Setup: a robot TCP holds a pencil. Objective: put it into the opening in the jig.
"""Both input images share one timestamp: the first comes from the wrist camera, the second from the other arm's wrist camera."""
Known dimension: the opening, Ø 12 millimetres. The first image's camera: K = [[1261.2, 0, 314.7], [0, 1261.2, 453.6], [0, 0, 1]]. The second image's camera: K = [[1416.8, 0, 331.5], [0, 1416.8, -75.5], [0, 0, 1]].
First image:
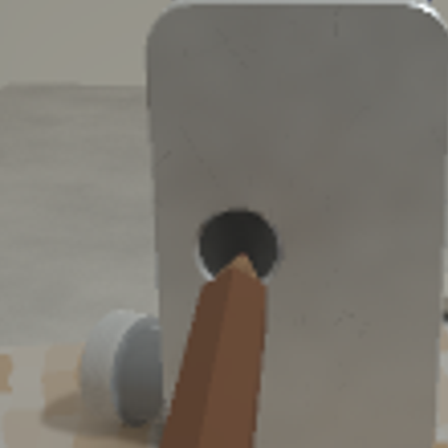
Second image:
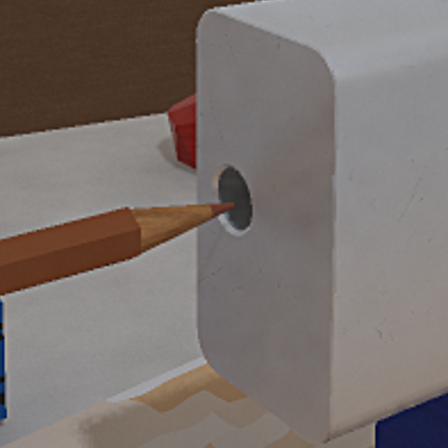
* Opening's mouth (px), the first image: (238, 249)
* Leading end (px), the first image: (243, 255)
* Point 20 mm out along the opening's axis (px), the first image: (229, 291)
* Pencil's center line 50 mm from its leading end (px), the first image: (220, 380)
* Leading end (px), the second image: (233, 205)
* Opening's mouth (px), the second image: (231, 199)
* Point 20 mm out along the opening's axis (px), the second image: (137, 224)
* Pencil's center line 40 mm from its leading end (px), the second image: (36, 258)
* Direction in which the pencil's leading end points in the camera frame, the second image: [0.79, -0.10, 0.60]
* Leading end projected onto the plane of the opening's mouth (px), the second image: (233, 205)
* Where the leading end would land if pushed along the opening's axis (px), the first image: (243, 254)
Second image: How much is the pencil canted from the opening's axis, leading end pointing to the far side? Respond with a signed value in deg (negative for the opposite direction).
0
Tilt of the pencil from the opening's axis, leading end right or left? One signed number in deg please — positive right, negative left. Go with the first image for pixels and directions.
0
